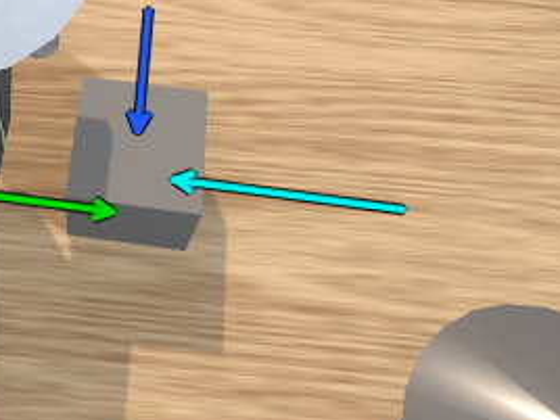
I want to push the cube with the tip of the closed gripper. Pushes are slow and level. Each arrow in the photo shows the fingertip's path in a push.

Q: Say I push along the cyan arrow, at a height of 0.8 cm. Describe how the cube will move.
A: It slides along with almost no turn.

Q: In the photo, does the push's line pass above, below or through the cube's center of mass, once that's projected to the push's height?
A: Through it

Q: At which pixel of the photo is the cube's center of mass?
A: (135, 165)
